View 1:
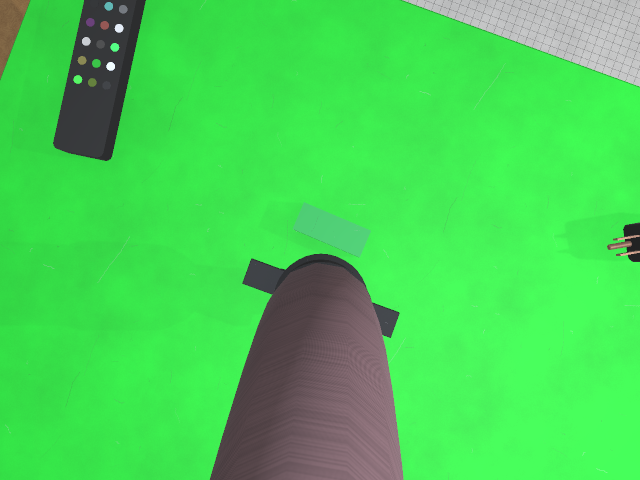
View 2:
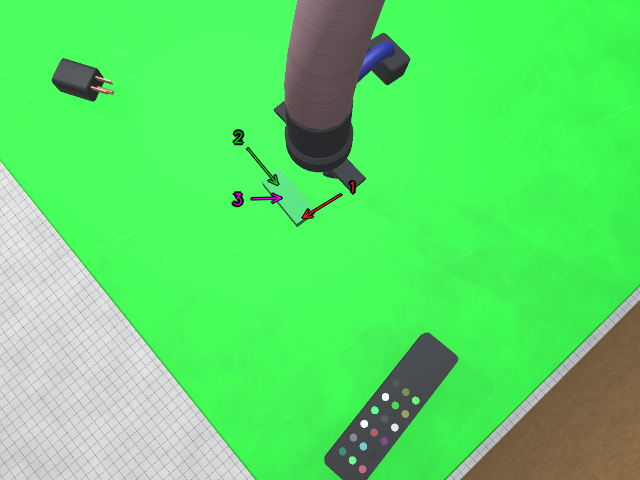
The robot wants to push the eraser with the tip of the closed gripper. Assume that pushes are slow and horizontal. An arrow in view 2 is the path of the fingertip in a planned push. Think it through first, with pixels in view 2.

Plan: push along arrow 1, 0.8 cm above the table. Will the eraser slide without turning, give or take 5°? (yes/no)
Center of mass: (288, 197)
Path: (340, 194) to (303, 217)
Looking along the push, its line passes 2.8 cm left of the center of mass.
Pushing on the left turns it clockwise.
Answer: no
